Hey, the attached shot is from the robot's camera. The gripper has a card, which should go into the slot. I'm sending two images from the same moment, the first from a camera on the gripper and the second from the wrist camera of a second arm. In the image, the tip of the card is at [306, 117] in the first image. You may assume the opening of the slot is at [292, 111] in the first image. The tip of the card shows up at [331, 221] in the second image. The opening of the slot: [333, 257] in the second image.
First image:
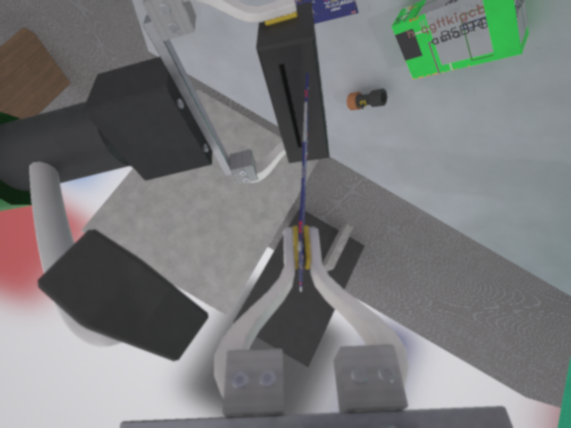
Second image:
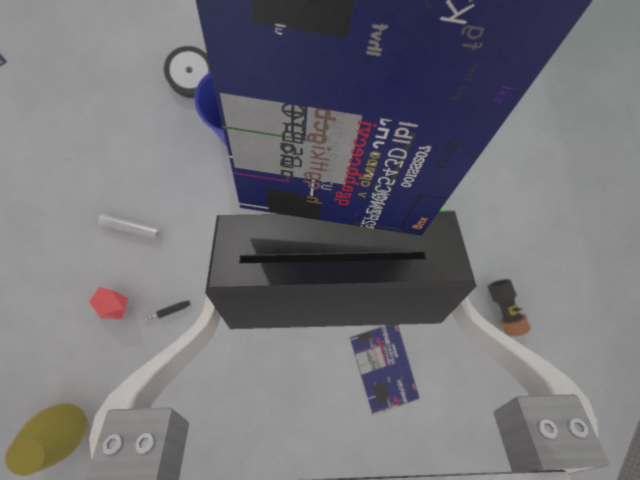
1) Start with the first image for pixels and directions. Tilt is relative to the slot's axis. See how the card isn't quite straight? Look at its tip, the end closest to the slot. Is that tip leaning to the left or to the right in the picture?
Right
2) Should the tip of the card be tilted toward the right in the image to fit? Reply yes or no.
no
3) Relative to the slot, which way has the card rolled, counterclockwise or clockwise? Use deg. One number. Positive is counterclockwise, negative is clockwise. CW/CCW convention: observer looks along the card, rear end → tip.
-8.8
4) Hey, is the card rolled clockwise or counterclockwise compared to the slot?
clockwise
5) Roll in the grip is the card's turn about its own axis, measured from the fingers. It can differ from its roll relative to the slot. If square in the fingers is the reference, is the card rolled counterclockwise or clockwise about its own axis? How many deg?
counterclockwise, 3.2 deg
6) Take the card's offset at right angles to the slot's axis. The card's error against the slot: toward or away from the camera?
Toward
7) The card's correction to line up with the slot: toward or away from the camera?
Away
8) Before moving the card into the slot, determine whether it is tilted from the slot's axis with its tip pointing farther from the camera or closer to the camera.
closer
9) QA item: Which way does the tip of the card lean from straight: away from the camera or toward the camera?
The tip leans 4.8° toward the camera.
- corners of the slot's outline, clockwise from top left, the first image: [278, 64], [283, 63], [302, 147], [298, 148]
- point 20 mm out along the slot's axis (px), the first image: [292, 136]
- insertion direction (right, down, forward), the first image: [0.01, -0.83, 0.56]
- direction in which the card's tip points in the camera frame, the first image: [0.06, -0.87, 0.48]
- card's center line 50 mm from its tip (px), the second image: [365, 70]
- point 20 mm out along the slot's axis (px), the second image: [336, 219]
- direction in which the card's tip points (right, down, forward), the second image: [-0.09, 0.46, 0.88]
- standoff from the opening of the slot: 7.4 mm
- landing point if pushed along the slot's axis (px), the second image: [330, 234]
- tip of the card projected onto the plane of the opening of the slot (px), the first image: [306, 108]
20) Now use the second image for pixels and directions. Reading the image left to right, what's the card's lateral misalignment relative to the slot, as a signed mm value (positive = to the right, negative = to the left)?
-1.4 mm
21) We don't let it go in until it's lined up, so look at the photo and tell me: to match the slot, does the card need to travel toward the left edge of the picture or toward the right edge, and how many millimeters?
Toward the right edge, 1.4 mm
